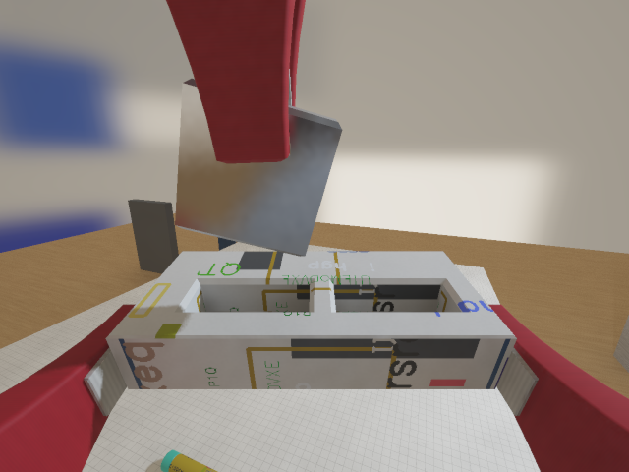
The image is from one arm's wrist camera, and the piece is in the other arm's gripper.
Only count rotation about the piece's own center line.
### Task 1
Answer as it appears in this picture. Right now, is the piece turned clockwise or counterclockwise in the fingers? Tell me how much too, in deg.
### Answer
0 deg
